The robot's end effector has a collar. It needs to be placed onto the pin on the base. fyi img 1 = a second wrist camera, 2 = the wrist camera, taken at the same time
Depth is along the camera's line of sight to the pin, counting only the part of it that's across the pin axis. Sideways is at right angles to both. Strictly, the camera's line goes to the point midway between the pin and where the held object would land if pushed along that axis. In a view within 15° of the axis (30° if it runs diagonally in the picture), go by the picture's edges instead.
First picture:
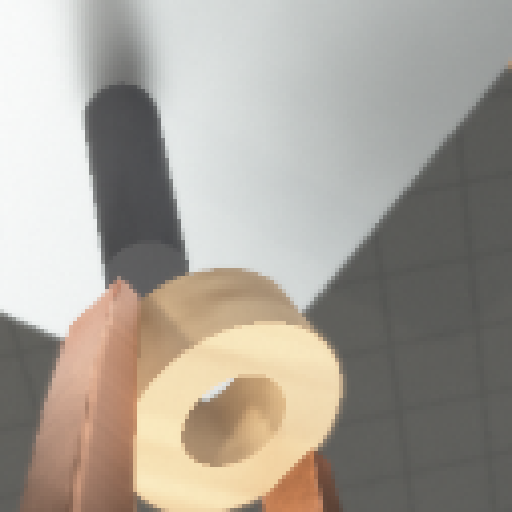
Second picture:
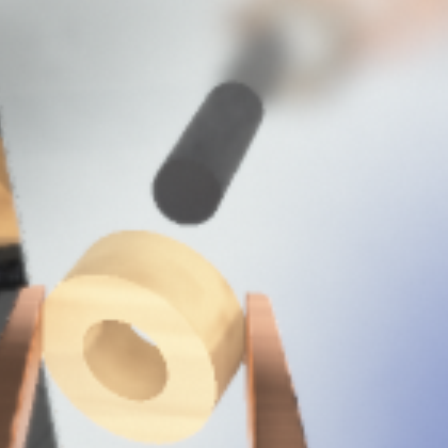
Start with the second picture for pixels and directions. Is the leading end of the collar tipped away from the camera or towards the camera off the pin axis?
towards
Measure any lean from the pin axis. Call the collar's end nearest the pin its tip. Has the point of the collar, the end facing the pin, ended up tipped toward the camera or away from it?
Toward the camera
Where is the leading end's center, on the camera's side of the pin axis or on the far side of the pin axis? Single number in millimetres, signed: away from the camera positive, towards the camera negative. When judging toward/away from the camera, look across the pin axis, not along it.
3.9
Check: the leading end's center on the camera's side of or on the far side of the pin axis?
far side
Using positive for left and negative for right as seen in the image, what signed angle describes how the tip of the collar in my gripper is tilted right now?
-6°
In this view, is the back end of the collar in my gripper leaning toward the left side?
Yes
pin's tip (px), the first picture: [147, 277]
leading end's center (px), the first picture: [194, 363]
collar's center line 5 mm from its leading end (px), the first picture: [217, 396]
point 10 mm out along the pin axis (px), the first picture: [158, 340]
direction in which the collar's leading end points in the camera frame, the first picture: [-0.46, -0.58, 0.68]
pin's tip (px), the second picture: [186, 192]
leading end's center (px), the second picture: [161, 311]
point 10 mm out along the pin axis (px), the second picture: [166, 226]
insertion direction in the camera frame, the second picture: [0.20, -0.17, 0.96]
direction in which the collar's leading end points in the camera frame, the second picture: [0.40, -0.35, 0.85]
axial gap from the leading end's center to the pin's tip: 20.0 mm
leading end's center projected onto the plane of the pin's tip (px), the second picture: [200, 234]
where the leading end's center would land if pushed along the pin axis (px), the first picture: [170, 233]
